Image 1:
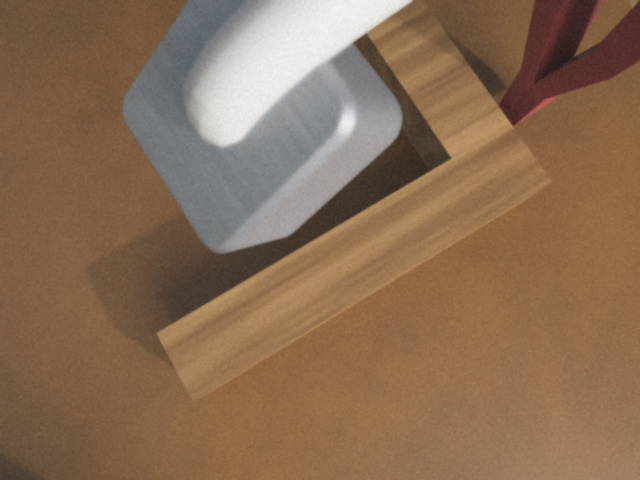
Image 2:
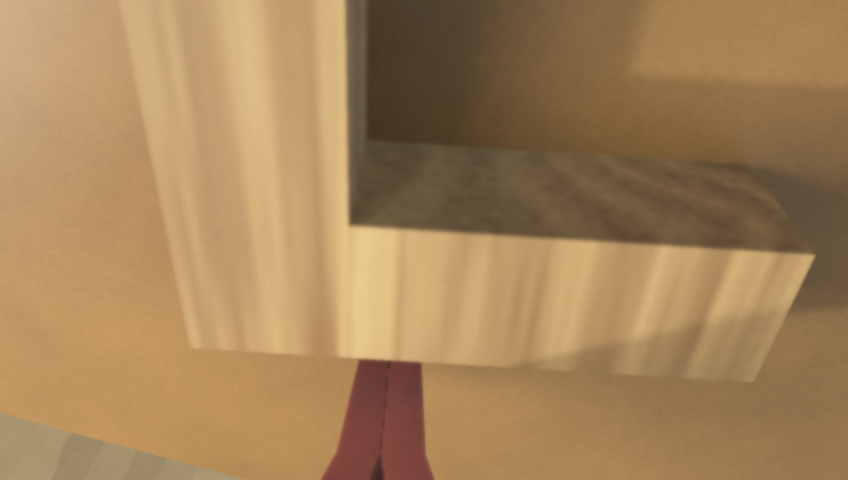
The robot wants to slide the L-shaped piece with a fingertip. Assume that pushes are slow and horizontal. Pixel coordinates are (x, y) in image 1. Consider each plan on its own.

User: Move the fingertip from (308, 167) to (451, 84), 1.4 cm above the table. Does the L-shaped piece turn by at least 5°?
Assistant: Yes.

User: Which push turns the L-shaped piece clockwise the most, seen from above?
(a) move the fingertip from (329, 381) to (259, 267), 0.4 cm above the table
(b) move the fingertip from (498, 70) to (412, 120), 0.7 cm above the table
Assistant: (a)

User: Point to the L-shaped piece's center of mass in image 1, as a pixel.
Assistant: (379, 204)

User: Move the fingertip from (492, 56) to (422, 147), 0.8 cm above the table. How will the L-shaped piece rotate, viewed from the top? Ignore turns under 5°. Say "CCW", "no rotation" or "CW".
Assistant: no rotation

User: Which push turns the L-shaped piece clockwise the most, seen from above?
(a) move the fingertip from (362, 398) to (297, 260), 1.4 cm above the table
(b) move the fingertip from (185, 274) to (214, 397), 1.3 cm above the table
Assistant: (a)

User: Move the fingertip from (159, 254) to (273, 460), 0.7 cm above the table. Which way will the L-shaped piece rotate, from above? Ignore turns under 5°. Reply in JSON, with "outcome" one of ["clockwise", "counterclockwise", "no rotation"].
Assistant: {"outcome": "counterclockwise"}

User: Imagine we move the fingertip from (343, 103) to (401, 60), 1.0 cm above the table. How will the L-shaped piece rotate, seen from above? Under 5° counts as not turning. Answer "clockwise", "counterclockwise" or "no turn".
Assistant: clockwise

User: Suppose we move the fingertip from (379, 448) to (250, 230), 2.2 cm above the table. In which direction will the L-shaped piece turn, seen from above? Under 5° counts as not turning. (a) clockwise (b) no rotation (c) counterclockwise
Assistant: a

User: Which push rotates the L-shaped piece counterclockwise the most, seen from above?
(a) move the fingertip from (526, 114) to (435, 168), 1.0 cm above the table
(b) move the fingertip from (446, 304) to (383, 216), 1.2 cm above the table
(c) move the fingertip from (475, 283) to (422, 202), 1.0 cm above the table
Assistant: (c)

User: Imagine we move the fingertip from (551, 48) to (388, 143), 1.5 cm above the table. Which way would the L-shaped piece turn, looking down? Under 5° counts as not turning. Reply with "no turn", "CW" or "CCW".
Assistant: CCW
